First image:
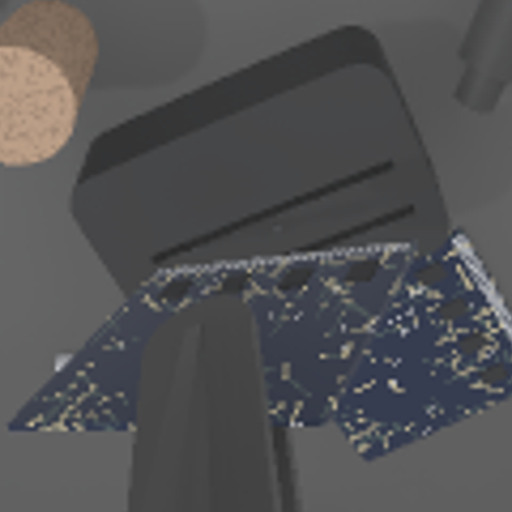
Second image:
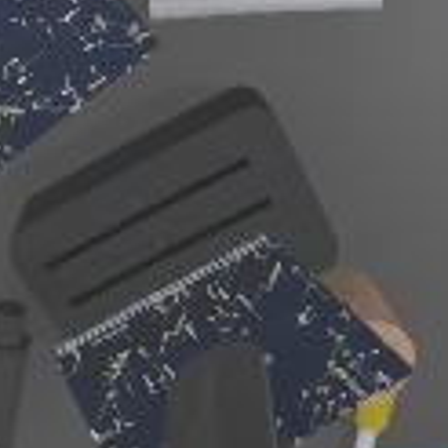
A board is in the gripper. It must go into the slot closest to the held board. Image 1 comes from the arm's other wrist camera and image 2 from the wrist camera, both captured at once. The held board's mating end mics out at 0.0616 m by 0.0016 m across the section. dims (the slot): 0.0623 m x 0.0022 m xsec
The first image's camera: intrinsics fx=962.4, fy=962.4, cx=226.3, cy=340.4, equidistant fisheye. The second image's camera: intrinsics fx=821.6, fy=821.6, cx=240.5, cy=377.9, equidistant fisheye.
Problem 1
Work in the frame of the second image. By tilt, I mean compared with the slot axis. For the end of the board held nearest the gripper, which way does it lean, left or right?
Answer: right

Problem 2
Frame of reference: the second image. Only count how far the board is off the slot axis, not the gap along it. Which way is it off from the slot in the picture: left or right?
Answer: Left

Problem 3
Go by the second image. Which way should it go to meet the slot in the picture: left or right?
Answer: Right

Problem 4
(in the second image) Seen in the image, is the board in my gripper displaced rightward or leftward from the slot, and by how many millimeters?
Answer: Leftward, 2 mm

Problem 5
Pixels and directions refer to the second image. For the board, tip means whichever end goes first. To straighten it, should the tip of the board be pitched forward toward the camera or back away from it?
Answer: The tip should be pitched back away from the camera.

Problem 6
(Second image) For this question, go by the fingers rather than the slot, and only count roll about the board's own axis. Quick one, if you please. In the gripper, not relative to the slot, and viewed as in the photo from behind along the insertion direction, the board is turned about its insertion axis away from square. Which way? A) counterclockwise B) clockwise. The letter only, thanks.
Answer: B

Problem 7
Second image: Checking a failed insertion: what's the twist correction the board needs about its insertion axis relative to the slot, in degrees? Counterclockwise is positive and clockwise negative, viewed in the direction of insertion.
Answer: 8°

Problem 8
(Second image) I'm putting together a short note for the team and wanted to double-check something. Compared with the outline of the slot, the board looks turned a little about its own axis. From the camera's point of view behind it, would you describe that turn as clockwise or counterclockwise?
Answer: Clockwise
